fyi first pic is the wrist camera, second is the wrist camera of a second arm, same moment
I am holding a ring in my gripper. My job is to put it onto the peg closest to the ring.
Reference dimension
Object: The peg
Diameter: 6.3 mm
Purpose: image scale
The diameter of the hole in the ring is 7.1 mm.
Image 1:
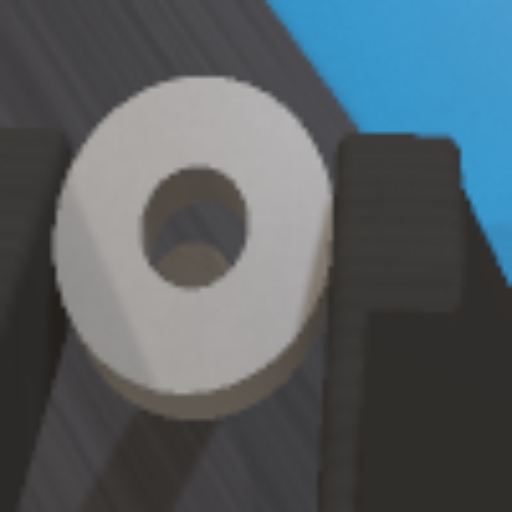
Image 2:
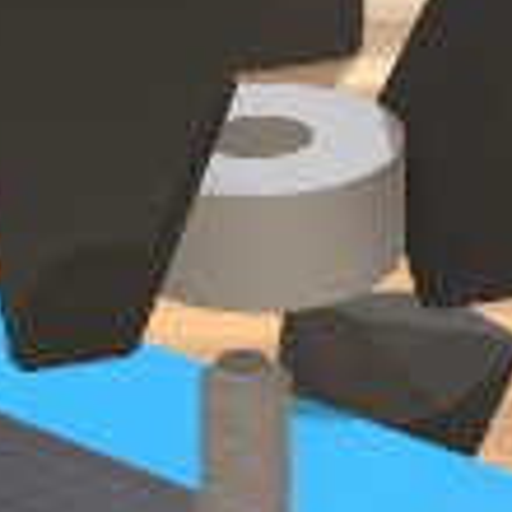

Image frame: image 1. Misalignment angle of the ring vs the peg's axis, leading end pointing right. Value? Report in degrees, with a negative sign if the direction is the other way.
1

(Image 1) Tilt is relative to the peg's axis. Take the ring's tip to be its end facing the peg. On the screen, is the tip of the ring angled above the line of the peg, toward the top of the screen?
No

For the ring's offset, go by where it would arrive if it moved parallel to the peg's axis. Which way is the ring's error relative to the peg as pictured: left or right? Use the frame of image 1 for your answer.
Right
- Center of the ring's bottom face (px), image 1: (202, 259)
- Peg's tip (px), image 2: (244, 361)
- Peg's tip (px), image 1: (190, 287)
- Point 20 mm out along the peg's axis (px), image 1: (175, 218)
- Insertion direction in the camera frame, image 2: [0.04, 0.92, 0.39]
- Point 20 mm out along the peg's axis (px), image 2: (244, 83)
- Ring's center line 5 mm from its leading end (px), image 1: (197, 239)
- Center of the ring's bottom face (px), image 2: (261, 250)
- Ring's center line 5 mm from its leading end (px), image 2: (259, 180)
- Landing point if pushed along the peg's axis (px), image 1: (207, 285)
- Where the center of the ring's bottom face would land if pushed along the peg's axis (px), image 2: (260, 358)

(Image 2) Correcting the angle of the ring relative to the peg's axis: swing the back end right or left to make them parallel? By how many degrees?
2° right

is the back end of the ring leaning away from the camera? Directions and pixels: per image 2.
yes

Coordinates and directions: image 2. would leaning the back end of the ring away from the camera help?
no
